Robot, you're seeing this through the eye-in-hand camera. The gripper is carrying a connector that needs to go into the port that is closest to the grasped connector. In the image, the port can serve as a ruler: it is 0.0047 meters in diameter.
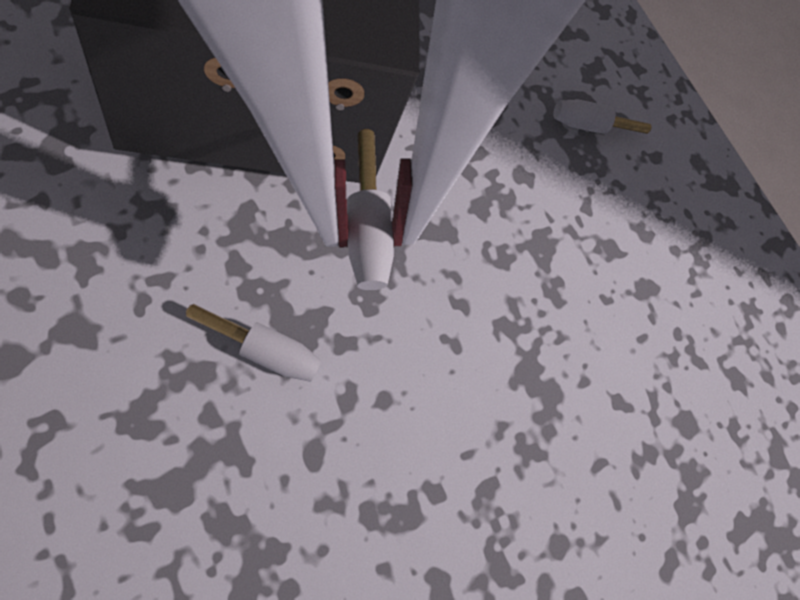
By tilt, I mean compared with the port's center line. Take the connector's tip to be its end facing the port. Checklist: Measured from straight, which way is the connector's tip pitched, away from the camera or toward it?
The tip is pitched 3° toward the camera.
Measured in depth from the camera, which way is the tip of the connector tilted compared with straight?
Toward the camera
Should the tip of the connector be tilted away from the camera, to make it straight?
Yes
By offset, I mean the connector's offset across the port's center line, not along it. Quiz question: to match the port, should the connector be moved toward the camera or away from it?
Toward it
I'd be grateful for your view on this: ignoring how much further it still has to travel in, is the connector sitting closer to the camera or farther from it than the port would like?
farther
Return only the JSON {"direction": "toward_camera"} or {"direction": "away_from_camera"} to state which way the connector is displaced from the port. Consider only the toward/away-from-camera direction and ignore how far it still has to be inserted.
{"direction": "away_from_camera"}
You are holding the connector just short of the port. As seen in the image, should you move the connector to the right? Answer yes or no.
No
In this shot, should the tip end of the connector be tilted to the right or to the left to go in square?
It should be tilted to the right.
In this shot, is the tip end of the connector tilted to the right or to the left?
It's tilted to the left.
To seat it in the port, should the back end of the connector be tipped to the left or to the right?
left
